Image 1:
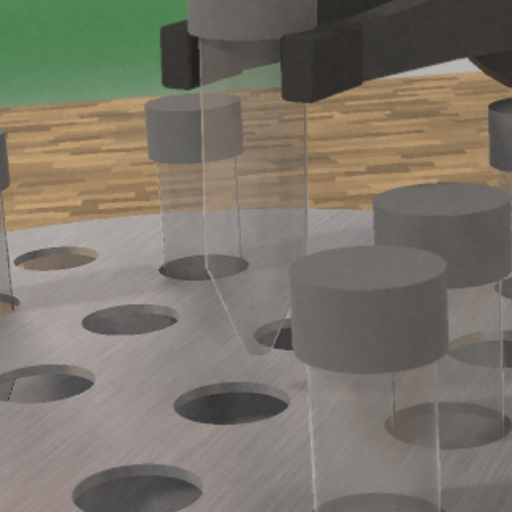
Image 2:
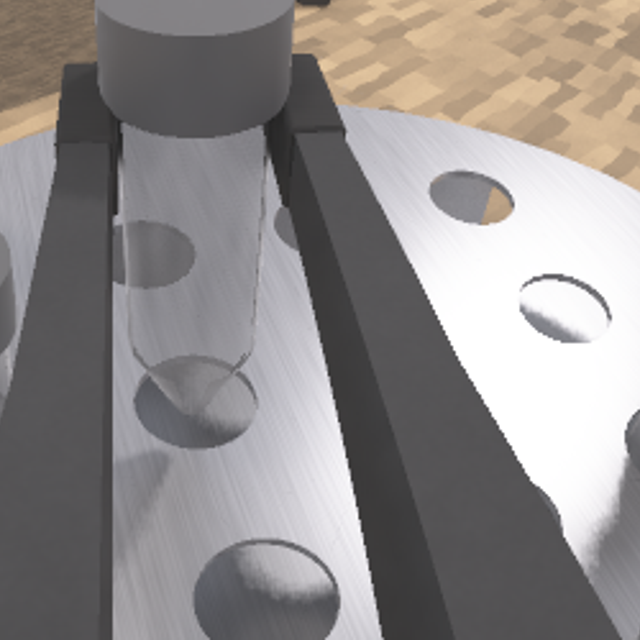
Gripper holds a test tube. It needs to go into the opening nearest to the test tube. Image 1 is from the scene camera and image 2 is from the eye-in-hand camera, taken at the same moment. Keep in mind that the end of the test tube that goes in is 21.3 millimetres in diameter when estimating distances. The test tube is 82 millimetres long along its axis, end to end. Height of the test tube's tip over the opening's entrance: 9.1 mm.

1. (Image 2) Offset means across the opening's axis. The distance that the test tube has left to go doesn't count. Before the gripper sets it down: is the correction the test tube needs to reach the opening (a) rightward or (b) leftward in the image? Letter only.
a
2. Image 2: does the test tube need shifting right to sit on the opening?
yes
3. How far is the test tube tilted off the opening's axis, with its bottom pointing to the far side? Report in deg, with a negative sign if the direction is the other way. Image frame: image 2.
0
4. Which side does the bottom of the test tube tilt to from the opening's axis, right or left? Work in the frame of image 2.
right
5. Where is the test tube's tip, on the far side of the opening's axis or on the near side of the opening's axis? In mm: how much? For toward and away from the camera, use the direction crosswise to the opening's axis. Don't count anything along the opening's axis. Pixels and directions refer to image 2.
near side, 8.2 mm
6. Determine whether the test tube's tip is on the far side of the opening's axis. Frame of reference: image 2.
no
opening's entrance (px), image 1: (231, 402)
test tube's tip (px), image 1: (258, 350)
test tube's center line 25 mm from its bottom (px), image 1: (256, 237)
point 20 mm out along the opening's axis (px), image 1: (225, 311)
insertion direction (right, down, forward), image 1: [0.08, 0.97, 0.24]
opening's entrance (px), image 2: (195, 400)
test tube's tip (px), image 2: (190, 403)
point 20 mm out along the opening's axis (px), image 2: (202, 333)
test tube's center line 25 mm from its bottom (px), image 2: (192, 311)
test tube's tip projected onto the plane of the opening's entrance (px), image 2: (187, 432)
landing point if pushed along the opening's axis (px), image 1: (260, 391)
